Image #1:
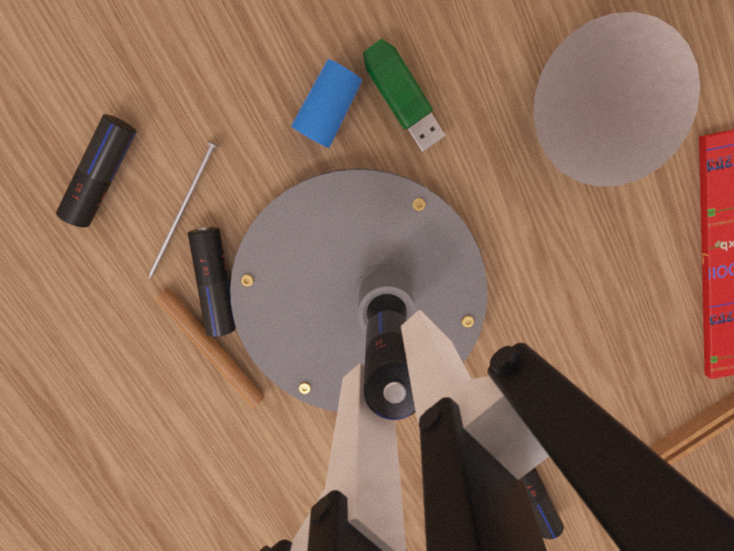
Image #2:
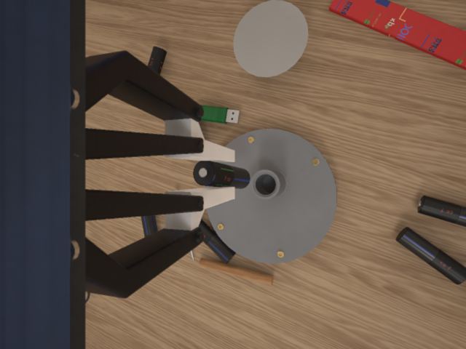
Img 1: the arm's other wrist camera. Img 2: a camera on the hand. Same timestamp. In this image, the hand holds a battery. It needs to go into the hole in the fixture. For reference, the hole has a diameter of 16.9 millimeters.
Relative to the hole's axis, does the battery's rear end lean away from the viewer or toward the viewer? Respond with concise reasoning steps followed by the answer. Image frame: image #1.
If it were straight, the battery would be seen about 23° from end-on
It's seen about 16° from end-on
Its rear end leans 23 - 16 = 7° toward the viewer, so its tip points away from the viewer
So: Toward

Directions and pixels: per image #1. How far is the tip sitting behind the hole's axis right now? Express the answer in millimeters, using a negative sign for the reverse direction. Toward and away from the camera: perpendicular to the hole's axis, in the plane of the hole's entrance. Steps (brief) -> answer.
Image #1: tip at (388, 331), hole at (387, 314)
Image #2: tip at (240, 178), hole at (265, 184)
Let g be the gap along the axis, d the offset away from image #1's camera, and s the offset to the right in image #1
s ≈ -0.3 mm
In image #1 it looks 5.5 mm out along the axis: 0.35 g + 0.94 d = 5.5
In image #2 it looks 15.8 mm out along the axis: 0.25 g - 0.68 d - 0.7 s = 15.8
Solving: g = 38.9 mm, d = -8.6 mm
So: -8.6
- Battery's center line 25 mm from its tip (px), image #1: (390, 355)
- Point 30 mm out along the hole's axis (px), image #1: (390, 344)
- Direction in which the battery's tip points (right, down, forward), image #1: [0.01, -0.15, 0.99]
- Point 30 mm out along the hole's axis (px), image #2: (254, 185)
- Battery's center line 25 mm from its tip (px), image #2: (224, 176)
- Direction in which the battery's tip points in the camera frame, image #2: [0.43, 0.08, 0.90]
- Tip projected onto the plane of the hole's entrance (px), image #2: (256, 177)
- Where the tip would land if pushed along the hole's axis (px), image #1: (384, 294)

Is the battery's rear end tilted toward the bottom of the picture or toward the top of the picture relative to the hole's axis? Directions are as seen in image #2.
Up

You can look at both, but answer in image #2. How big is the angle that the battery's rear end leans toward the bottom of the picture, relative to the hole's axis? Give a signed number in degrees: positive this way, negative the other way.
-4

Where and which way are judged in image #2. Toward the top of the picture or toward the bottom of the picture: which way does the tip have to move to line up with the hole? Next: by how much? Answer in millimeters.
5.3 mm down
